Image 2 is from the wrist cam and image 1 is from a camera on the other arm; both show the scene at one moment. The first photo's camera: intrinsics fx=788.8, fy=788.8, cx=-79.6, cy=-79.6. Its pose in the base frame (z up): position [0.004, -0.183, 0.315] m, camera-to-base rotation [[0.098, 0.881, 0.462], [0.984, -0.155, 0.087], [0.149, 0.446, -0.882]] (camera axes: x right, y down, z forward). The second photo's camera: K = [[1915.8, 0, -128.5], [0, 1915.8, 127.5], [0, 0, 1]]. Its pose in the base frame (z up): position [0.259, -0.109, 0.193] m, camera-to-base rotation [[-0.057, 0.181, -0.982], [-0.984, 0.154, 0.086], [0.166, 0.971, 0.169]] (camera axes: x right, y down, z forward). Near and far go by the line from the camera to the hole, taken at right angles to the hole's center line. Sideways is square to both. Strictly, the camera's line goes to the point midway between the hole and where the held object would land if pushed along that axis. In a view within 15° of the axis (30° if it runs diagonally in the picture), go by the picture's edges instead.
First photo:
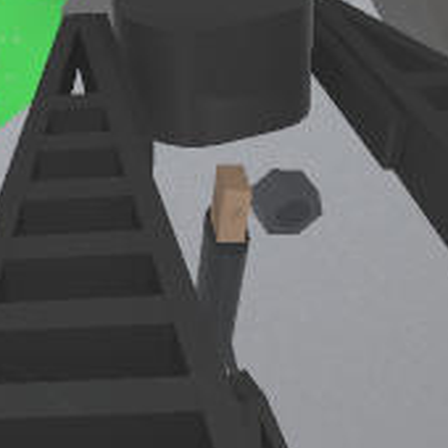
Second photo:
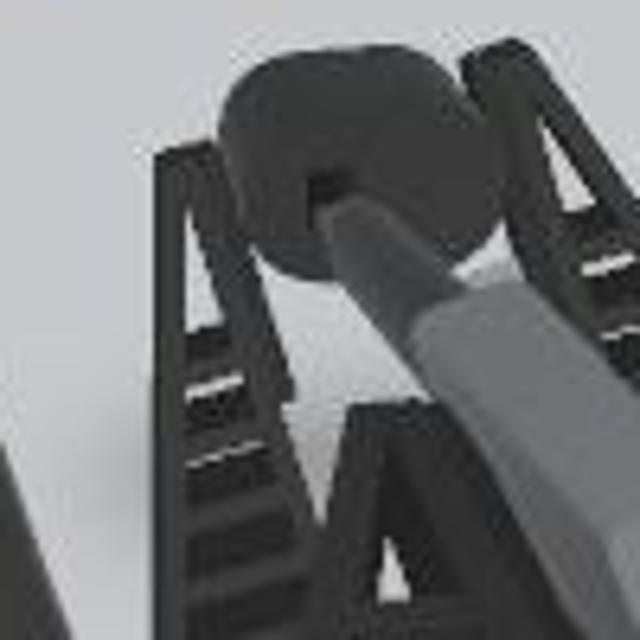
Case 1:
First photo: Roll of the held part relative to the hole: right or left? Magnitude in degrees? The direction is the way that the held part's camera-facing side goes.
Can't tell exactly from this view: probably between 45° left and 14° left. A closer look or another angle would help.
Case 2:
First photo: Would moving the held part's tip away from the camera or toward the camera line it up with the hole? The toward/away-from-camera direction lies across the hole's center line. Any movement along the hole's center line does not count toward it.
Toward
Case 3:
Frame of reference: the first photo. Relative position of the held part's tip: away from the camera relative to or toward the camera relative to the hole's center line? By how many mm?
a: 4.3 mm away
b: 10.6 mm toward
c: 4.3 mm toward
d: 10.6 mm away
a
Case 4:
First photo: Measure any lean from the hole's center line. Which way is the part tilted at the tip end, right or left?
Right
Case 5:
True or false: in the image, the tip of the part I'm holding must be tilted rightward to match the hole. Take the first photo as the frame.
False
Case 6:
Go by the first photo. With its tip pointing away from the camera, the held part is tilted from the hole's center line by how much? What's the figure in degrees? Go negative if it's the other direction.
-12
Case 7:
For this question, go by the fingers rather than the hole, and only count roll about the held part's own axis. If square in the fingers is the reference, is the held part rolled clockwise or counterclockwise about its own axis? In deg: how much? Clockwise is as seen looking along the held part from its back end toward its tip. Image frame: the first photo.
Can't tell exactly from this view: probably between 6° counterclockwise and 37° counterclockwise. A closer look or another angle would help.
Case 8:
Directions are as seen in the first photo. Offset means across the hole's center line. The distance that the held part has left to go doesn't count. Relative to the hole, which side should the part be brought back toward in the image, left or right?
Right
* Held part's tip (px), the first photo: (234, 177)
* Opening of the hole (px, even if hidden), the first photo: (238, 96)
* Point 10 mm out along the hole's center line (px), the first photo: (239, 160)
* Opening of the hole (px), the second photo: (330, 196)
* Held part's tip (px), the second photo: (346, 229)
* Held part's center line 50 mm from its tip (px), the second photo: (499, 394)
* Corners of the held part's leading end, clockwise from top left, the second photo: (314, 211), (356, 194), (379, 247), (337, 265)
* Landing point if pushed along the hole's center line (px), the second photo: (311, 158)
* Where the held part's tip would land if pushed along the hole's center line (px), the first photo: (232, 81)
